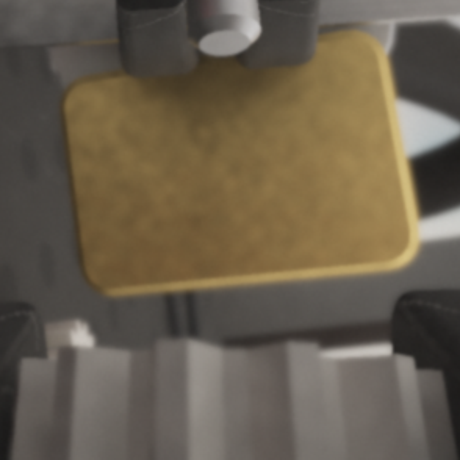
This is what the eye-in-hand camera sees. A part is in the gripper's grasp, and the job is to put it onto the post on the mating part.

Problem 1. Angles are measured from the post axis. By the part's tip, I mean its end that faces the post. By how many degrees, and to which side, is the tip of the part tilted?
2° to the right
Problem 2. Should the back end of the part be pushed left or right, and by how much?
Right, 2°
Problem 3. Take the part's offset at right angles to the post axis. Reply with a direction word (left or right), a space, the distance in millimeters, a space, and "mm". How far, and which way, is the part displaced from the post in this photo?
left 1.9 mm
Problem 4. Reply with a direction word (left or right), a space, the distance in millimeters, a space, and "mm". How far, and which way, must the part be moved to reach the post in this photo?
right 1.9 mm
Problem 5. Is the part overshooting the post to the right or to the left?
left
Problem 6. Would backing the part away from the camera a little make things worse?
No
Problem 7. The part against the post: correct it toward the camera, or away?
away
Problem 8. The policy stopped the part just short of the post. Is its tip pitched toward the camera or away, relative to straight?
Its tip is pitched away from the camera.
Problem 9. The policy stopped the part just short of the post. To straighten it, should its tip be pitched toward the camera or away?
Its tip should be pitched toward the camera.
